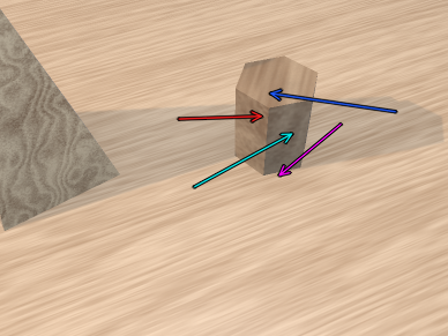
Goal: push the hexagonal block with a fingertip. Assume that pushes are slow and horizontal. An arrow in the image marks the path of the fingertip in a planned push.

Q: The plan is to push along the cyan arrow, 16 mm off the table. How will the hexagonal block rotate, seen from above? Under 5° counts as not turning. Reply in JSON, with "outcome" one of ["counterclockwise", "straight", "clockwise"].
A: {"outcome": "counterclockwise"}
